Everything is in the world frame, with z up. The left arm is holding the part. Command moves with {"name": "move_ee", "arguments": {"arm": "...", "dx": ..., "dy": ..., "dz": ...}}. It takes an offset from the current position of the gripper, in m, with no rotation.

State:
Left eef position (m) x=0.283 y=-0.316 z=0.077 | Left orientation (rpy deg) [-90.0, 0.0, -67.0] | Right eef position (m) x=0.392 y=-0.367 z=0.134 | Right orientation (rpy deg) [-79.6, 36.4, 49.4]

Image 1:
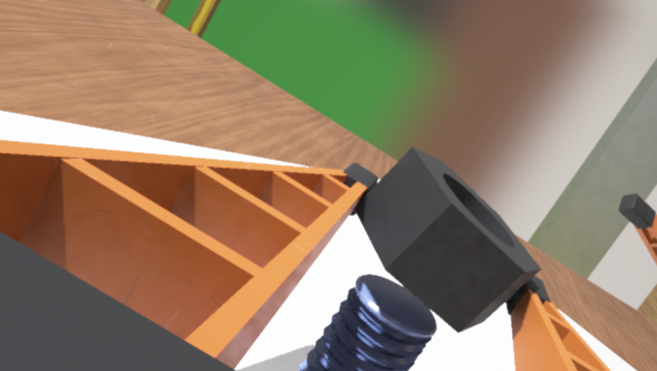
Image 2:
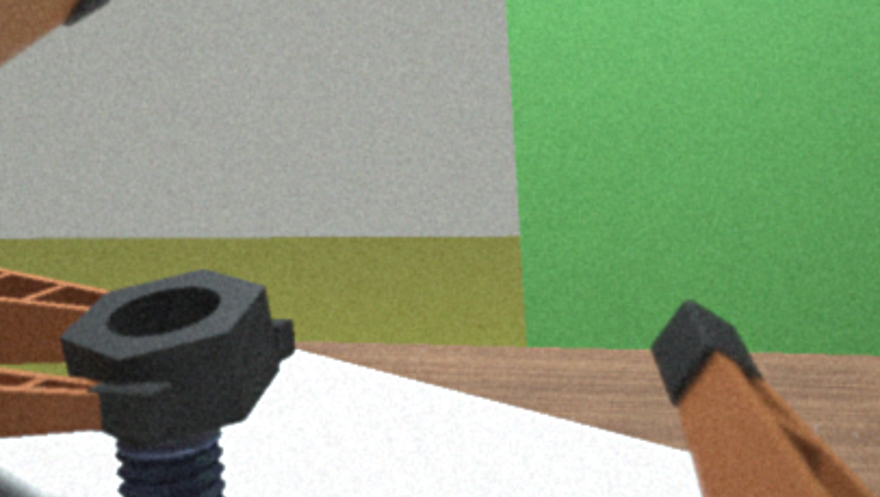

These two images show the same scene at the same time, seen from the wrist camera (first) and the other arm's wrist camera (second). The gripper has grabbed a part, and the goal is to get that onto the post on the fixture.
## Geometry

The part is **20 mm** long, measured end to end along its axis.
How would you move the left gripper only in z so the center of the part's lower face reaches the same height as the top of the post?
{"name": "move_ee", "arguments": {"arm": "left", "dx": 0.000, "dy": 0.000, "dz": -0.009}}

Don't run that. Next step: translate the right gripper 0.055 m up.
{"name": "move_ee", "arguments": {"arm": "right", "dx": 0.000, "dy": 0.000, "dz": 0.055}}
